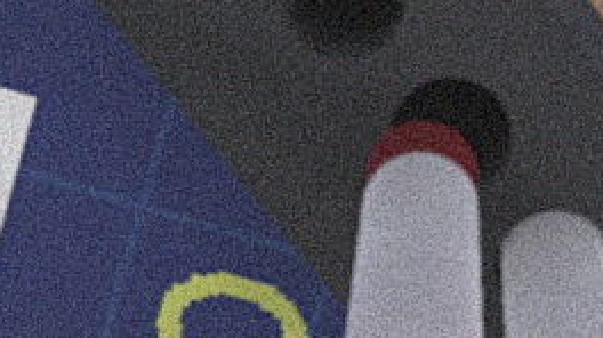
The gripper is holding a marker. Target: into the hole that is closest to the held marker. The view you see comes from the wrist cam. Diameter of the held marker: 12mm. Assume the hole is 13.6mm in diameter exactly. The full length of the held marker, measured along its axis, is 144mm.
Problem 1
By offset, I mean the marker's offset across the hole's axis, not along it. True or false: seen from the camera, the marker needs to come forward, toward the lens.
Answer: True

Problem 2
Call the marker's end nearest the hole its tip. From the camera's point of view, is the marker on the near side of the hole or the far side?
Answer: The far side.

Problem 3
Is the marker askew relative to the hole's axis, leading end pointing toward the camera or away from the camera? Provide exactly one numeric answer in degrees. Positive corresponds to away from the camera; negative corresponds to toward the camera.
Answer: 0

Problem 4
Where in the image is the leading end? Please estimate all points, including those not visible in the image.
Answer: (422, 170)

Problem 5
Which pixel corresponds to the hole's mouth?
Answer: (451, 136)

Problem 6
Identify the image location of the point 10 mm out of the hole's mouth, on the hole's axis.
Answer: (451, 160)

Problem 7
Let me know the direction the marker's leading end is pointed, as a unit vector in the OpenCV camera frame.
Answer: [-0.05, -0.25, 0.97]

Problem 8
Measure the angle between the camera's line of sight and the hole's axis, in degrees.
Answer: 15 degrees

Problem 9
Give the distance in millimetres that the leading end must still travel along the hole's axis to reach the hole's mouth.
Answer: Hard to tell from nearly end-on: roughly 0 to 22 mm. A side view would settle it.

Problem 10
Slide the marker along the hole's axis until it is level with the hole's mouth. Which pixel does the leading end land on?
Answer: (422, 165)

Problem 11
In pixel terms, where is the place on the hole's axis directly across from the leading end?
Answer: (451, 141)

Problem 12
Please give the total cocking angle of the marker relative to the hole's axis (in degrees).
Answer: 0 degrees

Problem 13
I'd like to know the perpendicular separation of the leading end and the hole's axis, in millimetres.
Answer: 5 mm
